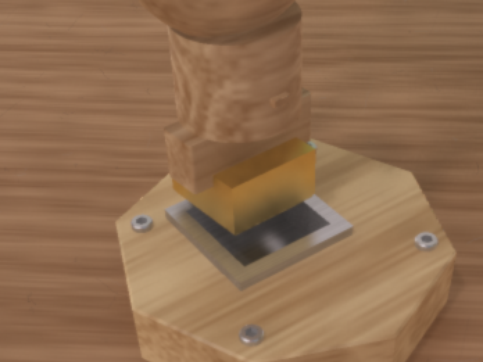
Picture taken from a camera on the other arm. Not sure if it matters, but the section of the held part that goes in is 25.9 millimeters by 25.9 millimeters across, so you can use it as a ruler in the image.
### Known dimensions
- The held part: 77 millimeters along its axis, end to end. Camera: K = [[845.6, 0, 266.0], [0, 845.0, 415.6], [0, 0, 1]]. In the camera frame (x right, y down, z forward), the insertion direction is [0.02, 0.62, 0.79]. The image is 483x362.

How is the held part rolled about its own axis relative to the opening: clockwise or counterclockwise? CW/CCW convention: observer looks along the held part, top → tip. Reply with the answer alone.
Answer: counterclockwise
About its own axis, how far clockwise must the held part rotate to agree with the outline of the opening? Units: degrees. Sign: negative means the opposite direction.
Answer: 4
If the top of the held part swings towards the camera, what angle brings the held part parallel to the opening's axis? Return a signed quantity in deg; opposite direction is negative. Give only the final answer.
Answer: 4
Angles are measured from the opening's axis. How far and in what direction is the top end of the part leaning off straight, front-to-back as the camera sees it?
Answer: 4° away from the camera
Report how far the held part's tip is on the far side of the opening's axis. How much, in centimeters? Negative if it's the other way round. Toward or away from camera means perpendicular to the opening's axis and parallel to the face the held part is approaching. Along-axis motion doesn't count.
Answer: 0.57
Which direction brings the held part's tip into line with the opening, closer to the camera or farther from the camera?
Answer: closer
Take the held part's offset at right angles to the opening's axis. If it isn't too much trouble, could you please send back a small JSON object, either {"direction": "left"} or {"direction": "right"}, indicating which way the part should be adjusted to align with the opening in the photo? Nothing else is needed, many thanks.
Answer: {"direction": "right"}
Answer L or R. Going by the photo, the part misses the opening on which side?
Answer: L
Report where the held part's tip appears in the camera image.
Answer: (243, 195)
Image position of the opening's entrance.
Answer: (257, 217)
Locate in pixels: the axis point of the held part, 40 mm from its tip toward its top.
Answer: (235, 40)
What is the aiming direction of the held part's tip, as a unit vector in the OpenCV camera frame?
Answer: [0.02, 0.67, 0.75]
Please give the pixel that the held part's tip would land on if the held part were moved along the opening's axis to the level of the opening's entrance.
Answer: (244, 204)
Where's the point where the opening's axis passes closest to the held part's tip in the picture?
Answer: (257, 208)
